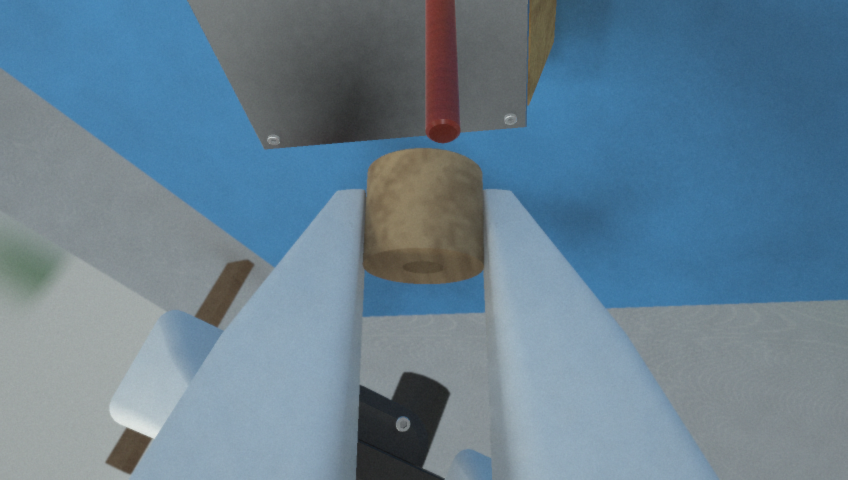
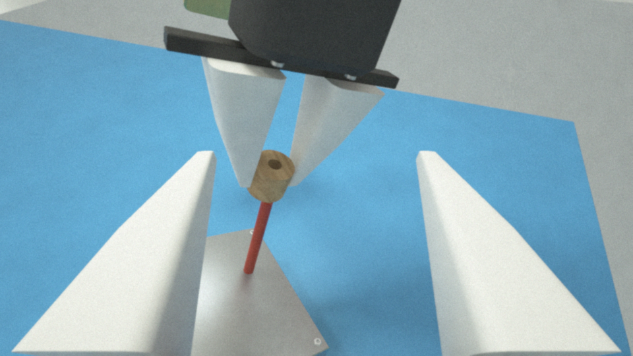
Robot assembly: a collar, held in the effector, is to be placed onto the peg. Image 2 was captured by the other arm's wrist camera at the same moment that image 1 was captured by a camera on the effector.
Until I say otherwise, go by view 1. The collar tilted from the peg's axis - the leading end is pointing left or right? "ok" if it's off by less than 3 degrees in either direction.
ok
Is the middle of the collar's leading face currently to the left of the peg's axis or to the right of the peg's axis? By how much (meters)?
0.0036 m left
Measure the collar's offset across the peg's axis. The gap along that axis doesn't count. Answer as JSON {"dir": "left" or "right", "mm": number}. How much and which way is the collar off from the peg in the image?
{"dir": "left", "mm": 3.6}
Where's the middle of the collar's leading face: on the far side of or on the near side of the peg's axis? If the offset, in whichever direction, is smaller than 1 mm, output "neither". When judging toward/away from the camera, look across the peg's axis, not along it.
neither
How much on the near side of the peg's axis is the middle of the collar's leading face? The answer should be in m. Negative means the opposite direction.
-0.0005
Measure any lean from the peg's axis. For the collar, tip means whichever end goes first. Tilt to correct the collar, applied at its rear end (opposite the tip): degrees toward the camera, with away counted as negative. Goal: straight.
13°
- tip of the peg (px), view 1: [443, 133]
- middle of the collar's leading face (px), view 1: [425, 174]
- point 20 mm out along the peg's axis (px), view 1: [445, 217]
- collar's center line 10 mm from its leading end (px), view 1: [424, 223]
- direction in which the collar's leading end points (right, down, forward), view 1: [0.02, -0.94, 0.34]
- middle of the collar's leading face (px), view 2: [265, 187]
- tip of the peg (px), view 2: [267, 200]
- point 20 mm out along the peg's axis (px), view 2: [275, 171]
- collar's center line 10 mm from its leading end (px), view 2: [270, 175]
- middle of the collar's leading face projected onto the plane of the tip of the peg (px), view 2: [262, 201]
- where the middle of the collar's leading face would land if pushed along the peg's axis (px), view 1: [425, 135]
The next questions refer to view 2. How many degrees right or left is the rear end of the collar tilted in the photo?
5° right.
